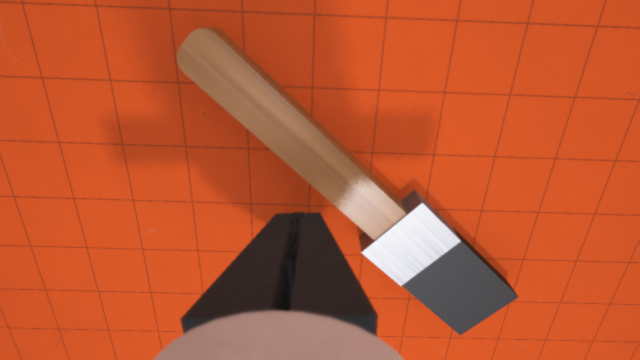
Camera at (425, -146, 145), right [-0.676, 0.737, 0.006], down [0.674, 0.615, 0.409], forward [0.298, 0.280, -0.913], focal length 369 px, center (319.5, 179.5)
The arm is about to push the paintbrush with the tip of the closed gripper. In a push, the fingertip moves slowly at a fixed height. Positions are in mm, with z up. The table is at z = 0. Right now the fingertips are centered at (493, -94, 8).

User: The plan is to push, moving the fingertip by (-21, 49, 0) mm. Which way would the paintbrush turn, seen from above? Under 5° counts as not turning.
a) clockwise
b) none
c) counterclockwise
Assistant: c

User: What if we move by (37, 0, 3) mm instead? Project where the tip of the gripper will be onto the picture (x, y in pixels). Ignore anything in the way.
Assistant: (245, 283)
